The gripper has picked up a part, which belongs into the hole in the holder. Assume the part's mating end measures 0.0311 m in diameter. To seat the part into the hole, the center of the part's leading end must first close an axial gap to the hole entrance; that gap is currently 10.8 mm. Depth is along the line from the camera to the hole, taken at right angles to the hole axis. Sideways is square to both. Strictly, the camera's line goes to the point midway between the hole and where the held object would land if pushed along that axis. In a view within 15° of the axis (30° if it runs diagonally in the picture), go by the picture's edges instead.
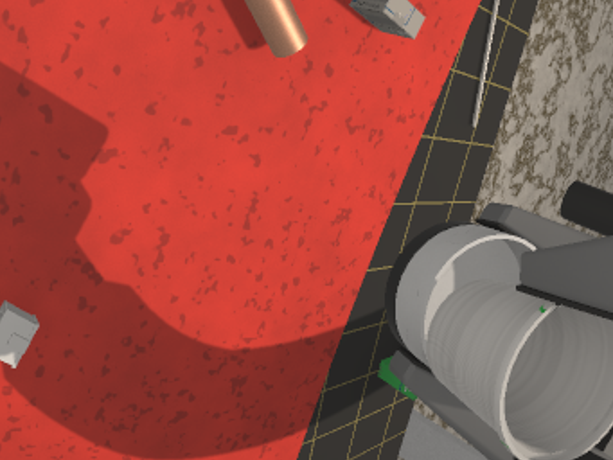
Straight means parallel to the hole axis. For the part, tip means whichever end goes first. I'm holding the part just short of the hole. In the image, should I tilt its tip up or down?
Up
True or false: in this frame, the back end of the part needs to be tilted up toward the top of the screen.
False
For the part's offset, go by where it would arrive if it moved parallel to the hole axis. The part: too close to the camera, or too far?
Too close
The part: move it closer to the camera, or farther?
Farther
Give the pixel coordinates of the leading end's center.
(478, 336)
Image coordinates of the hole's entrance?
(492, 313)
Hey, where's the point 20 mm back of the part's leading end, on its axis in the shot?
(527, 360)
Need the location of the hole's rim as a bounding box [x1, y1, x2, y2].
[424, 239, 550, 383]
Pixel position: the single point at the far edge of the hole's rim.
(538, 339)
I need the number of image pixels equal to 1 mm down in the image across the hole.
3.4
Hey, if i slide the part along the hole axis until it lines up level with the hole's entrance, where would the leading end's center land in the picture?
(456, 323)
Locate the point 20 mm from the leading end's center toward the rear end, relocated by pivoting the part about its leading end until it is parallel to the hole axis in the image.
(527, 365)
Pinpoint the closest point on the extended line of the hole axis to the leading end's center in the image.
(515, 325)
